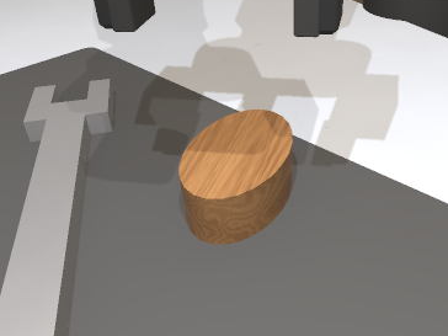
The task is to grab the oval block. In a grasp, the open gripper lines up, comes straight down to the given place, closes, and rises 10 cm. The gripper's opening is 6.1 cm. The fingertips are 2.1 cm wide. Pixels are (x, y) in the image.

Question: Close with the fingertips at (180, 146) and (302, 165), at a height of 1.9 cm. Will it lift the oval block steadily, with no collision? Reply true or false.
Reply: true
